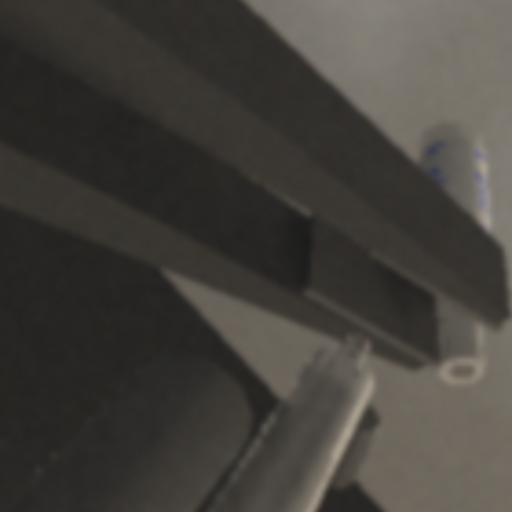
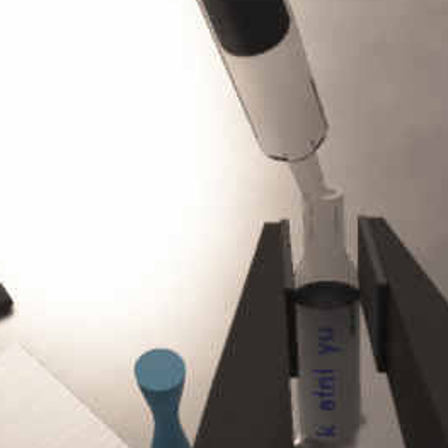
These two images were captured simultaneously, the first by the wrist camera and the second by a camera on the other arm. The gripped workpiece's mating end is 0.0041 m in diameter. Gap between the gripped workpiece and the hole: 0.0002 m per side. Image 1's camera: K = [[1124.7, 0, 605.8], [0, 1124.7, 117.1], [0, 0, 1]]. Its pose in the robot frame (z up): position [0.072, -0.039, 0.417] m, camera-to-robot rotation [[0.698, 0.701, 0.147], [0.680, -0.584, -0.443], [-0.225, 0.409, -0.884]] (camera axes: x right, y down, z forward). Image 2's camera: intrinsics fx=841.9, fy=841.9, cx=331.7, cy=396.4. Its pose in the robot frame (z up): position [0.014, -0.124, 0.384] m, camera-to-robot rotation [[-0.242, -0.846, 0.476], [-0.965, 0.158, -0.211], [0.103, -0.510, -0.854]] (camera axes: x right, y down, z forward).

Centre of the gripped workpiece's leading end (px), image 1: (357, 344)
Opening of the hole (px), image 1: (461, 371)
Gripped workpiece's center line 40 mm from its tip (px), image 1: (275, 489)
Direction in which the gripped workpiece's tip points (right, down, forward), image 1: [0.00, -0.18, 0.98]
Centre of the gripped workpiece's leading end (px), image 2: (315, 192)
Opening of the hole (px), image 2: (323, 192)
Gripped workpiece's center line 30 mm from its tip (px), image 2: (248, 15)
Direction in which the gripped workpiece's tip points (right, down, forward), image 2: [0.22, 0.42, 0.88]
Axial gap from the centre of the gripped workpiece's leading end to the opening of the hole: 8.4 mm
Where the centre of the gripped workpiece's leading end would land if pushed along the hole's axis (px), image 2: (317, 250)
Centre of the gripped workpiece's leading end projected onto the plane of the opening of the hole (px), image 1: (359, 295)
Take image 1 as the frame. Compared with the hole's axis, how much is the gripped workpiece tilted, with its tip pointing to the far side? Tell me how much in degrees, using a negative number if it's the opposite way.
33
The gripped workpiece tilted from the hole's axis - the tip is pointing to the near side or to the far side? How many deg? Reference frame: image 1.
Far side, 33 deg
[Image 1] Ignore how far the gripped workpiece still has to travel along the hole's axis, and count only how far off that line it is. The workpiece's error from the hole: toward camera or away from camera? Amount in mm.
Toward camera, 20.6 mm.
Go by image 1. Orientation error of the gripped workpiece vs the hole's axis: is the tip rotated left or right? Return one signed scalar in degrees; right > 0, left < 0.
10
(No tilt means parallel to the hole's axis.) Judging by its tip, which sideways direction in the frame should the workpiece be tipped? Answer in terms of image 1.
Left
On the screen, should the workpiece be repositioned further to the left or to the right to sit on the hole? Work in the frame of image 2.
It should be repositioned further to the right.
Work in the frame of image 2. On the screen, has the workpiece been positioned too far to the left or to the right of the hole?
It has been positioned too far to the left.
